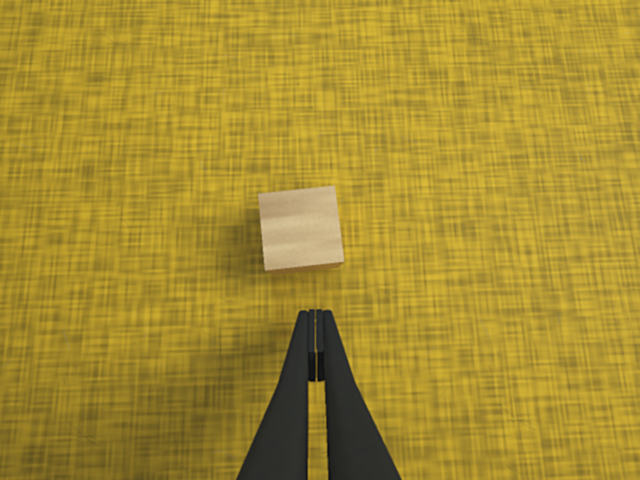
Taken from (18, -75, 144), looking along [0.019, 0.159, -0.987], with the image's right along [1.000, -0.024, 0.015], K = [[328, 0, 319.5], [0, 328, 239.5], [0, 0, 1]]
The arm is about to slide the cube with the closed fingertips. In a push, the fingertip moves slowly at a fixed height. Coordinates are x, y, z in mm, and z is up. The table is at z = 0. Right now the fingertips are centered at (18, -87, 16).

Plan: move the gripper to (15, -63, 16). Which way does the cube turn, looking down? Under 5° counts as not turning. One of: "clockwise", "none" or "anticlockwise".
none

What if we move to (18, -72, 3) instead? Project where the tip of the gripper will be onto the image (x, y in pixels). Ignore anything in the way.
(314, 283)

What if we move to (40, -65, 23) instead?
(374, 261)
